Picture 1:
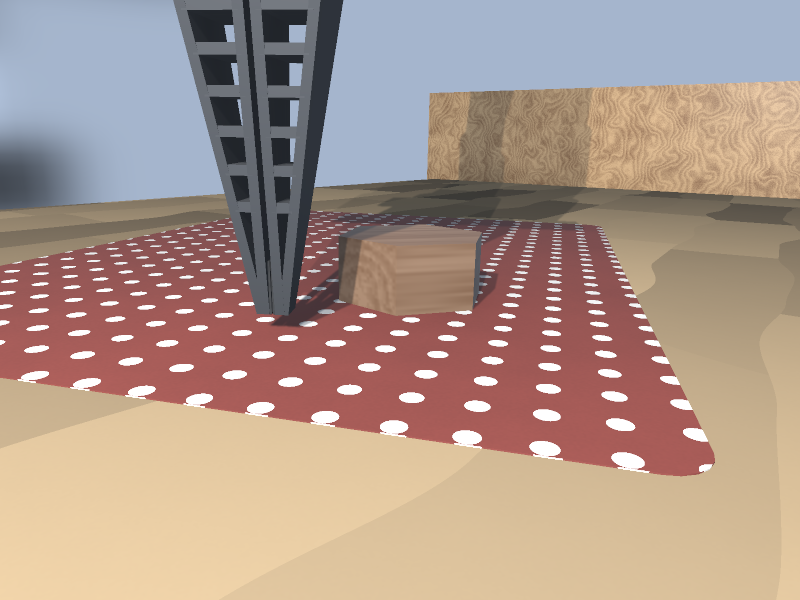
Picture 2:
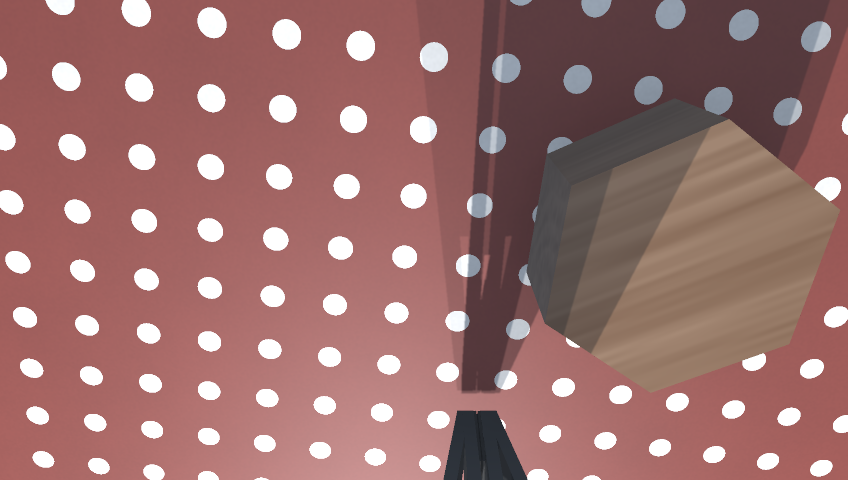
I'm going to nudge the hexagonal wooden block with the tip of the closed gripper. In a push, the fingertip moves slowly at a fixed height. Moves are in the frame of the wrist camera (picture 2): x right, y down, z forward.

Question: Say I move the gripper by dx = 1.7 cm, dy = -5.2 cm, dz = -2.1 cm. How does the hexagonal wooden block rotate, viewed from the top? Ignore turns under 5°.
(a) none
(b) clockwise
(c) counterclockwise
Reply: b

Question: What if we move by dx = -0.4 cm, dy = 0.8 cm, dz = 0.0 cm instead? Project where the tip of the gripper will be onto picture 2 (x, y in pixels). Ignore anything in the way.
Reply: (458, 455)
